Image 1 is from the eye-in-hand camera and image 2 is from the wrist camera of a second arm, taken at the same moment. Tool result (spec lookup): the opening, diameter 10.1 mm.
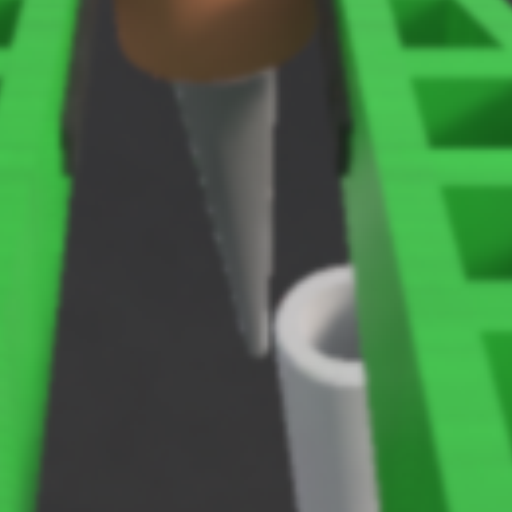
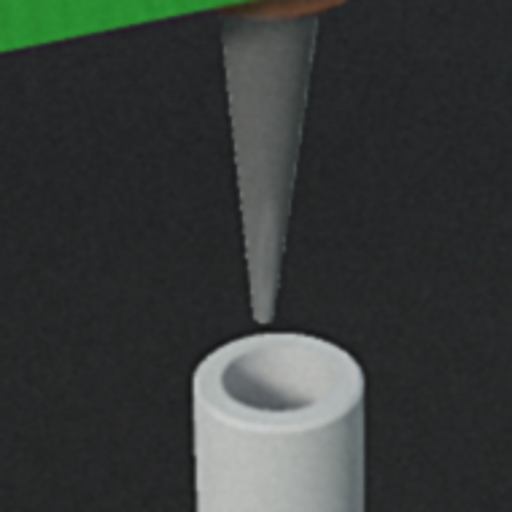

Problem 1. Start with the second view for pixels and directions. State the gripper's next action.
Shift the gripped pipette 1.2 mm to the right and 9.5 mm nearer to the camera. Then push it straight in.

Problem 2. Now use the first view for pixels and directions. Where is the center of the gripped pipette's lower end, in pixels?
[257, 349]

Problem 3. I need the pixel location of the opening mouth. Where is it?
[353, 320]

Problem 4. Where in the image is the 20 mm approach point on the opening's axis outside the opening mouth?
[337, 151]

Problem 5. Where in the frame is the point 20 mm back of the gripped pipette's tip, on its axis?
[235, 174]

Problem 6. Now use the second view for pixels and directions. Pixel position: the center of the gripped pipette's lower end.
[263, 317]

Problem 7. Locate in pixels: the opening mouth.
[278, 378]

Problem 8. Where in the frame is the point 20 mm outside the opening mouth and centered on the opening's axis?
[274, 179]

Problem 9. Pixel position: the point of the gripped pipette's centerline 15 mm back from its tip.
[266, 175]

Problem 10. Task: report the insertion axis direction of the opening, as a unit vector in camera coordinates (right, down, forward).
[0.02, 0.91, 0.42]

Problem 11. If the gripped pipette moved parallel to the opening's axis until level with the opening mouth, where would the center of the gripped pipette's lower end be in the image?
[263, 319]

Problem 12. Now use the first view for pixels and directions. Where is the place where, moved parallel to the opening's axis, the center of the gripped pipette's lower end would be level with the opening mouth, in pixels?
[257, 351]

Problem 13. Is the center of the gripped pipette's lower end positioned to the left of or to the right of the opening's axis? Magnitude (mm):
9.2 mm left

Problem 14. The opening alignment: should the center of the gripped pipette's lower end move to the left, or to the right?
right

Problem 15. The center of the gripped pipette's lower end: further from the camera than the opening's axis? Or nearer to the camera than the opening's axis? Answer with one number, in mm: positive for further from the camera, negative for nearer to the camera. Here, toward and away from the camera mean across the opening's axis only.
-2.5

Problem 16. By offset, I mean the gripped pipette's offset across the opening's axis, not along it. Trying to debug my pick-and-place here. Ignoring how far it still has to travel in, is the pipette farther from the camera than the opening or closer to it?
Closer
